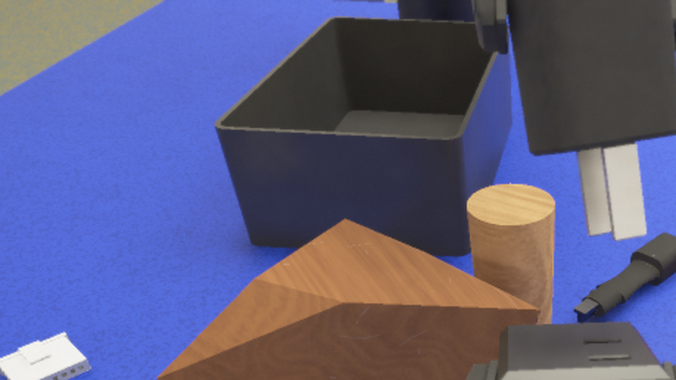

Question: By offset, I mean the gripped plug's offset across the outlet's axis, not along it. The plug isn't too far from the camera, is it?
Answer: Yes, it is.

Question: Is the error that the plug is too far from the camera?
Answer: Yes

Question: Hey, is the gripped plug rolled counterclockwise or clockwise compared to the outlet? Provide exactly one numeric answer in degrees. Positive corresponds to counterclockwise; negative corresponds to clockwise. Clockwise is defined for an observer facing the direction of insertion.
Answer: 16

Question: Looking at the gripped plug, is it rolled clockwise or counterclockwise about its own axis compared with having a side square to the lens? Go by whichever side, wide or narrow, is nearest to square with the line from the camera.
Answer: Counterclockwise
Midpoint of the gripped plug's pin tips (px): [616, 236]
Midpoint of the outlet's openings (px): [605, 349]
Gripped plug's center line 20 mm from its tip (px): [602, 126]
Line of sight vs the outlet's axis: 75 degrees
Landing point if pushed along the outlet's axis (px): [616, 344]
